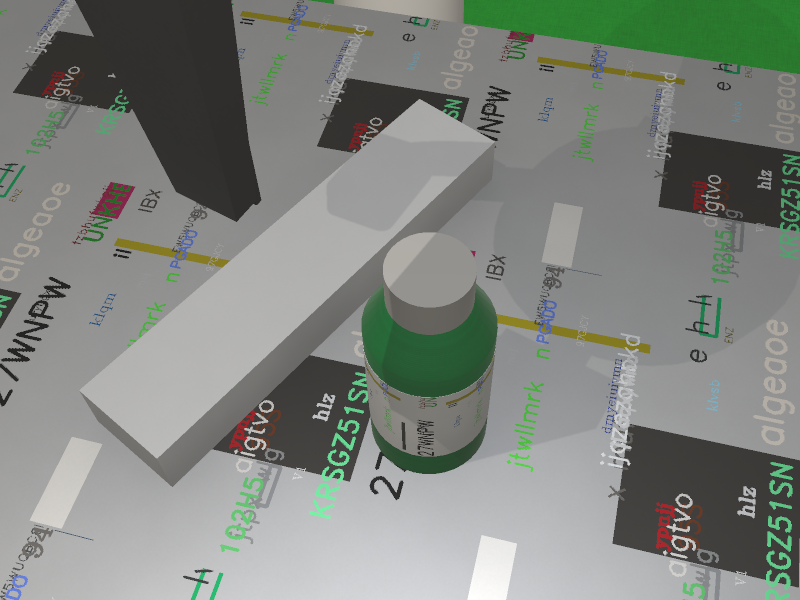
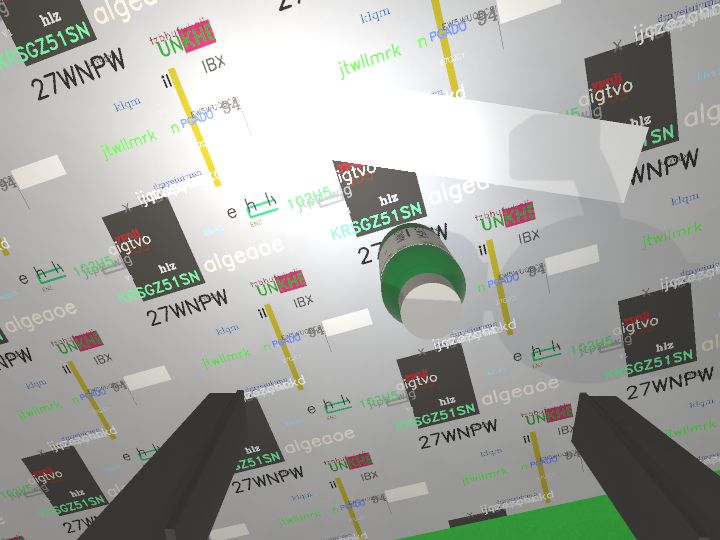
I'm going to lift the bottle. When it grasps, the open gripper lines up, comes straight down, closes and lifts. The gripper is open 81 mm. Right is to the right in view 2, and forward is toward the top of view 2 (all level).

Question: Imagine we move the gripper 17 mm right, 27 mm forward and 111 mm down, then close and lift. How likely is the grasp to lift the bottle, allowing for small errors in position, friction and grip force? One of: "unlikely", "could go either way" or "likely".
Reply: unlikely
